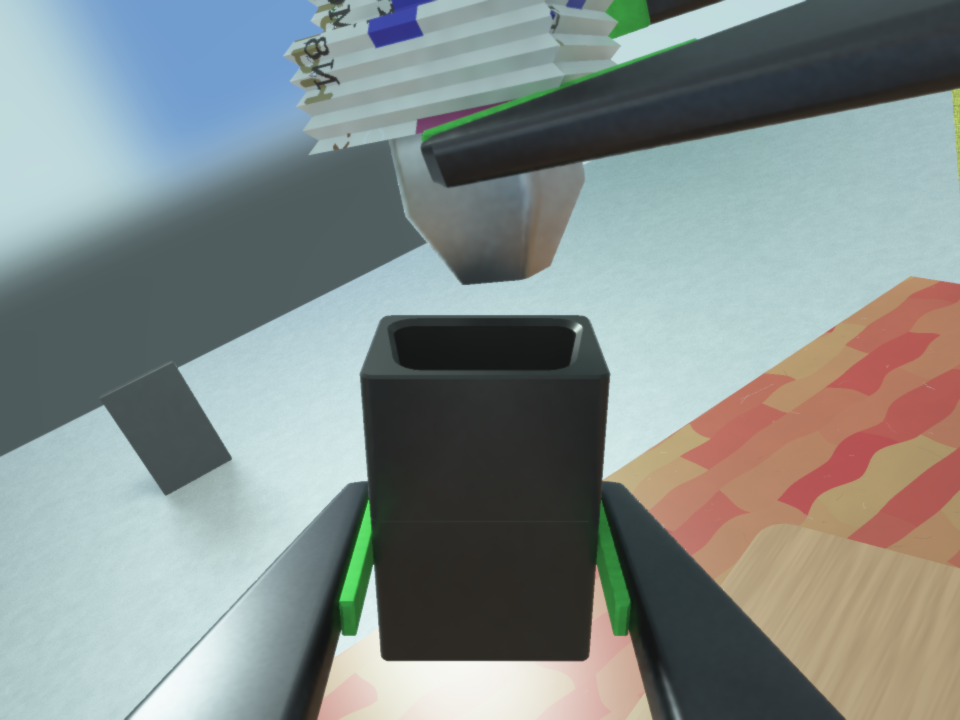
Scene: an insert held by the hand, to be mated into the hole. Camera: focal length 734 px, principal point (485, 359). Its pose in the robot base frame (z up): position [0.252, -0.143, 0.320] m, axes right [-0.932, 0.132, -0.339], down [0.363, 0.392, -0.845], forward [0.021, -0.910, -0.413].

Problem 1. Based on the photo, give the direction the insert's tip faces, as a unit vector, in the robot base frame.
[0.17, 0.11, -0.98]
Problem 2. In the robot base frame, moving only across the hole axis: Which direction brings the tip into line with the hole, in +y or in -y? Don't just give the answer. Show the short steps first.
Move right ≈ -2.6 mm, along [-0.93, 0.14, -0.34]
Move away from the camera ≈ -5.2 mm, along [-0.14, -0.99, -0.05]
y: -2.6 × 0.14 + -5.2 × -0.99 = 4.8 mm
Answer: +y
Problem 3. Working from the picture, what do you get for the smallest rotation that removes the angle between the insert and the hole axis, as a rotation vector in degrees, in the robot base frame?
[-6, -10, -2]
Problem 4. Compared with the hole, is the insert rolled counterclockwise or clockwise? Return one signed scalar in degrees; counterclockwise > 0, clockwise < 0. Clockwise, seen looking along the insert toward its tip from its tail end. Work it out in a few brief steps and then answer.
Across its tip, its midline runs from (463, 278) to (542, 271)
Matched to the hole, that would run from (459, 283) to (545, 267)
So it's rolled about 23° clockwise
Answer: -23
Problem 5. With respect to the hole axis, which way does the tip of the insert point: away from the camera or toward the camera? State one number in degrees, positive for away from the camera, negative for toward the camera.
-5
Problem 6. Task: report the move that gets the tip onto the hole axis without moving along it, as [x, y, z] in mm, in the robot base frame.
[3.1, 4.8, 1.1]
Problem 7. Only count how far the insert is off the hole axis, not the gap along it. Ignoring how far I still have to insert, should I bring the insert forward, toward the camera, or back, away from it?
I should bring it forward.
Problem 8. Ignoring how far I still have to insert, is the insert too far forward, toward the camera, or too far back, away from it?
It's too far back.
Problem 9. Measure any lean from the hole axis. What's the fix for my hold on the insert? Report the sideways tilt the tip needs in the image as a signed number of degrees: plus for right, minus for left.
-11°
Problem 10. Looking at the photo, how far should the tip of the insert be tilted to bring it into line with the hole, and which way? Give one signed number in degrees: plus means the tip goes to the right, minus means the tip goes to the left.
-11°
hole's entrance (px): (485, 342)
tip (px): (502, 275)
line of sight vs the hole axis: 68°
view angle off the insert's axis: 78°
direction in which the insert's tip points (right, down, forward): [0.19, 0.93, 0.31]
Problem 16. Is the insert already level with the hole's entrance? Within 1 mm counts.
no
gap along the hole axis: 8.9 mm
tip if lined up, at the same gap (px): (485, 285)
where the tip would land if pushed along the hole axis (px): (501, 329)
